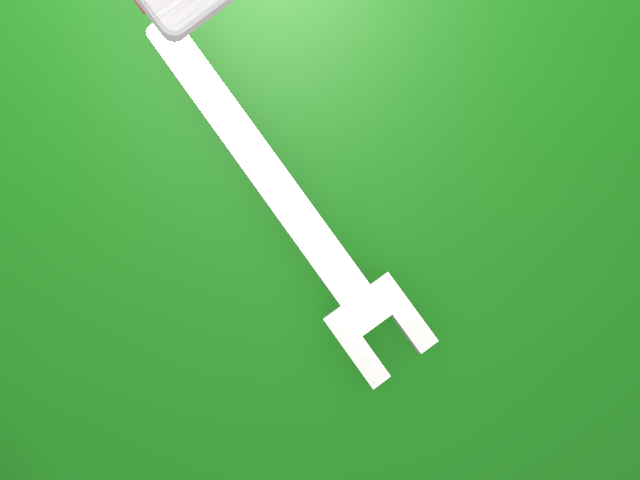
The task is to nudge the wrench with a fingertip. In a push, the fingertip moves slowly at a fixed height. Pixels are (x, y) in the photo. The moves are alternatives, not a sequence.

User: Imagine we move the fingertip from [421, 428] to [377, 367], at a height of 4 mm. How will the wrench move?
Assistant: It slides along with almost no turn.

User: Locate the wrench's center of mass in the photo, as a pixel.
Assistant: [289, 204]

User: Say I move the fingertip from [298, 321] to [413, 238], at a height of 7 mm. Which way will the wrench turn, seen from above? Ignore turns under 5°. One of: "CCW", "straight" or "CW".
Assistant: CCW

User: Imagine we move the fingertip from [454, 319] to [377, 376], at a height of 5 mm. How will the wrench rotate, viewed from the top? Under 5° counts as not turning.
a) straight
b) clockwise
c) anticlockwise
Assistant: b

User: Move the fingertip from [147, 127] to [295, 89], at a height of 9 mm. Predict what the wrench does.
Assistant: It slides, and turns clockwise by about 25° (seen from above).

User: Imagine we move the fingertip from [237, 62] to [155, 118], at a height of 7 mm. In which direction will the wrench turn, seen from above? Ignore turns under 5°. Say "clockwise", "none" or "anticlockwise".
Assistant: anticlockwise

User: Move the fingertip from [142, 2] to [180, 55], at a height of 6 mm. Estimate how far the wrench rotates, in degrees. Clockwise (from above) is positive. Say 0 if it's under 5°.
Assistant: 0

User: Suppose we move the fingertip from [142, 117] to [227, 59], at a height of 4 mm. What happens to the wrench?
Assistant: It slides, and turns clockwise by about 15° (seen from above).

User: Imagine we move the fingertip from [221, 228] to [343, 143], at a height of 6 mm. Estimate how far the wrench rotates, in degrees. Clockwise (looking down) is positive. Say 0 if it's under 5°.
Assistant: 23

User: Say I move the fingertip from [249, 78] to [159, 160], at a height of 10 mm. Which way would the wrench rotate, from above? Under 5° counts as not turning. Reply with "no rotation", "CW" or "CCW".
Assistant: CCW

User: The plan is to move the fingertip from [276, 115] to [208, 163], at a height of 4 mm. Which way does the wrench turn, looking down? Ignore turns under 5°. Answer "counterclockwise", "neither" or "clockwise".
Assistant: counterclockwise

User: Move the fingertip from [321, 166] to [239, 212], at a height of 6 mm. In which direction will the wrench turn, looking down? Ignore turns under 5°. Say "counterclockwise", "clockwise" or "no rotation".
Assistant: counterclockwise
